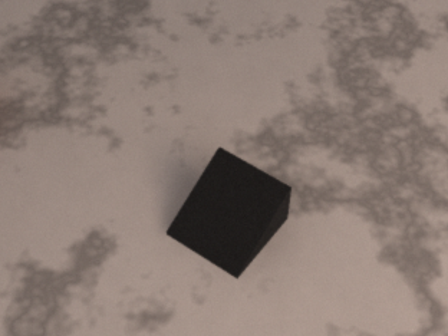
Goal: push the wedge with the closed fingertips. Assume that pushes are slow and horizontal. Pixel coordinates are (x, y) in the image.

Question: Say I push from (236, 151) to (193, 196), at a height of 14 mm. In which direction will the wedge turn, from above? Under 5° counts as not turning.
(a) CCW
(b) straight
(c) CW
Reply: a
